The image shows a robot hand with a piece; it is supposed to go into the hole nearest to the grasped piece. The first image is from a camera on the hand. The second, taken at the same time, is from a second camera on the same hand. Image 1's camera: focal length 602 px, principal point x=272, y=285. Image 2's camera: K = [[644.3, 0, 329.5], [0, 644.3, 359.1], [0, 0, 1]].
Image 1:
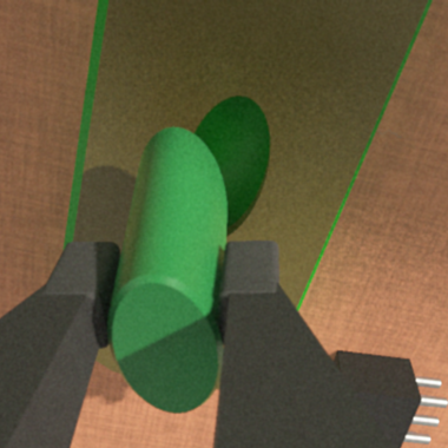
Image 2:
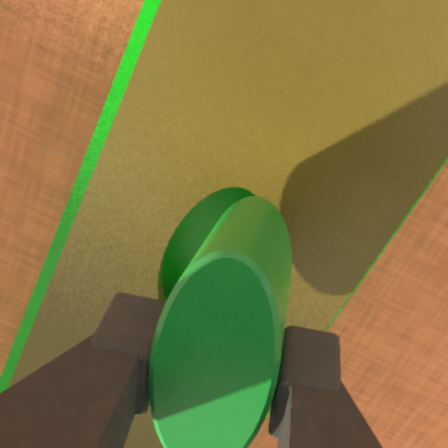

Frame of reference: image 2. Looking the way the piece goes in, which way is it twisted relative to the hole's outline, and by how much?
Counterclockwise, 18°

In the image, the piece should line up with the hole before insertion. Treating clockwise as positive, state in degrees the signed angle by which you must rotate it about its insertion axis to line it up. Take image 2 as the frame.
+18°

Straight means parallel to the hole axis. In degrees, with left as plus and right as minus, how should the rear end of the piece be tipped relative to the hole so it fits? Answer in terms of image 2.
-3°

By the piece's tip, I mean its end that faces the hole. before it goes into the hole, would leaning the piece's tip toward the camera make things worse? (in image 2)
no

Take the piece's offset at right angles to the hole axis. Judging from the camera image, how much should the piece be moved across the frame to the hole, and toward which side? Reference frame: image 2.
6.8 mm toward the left
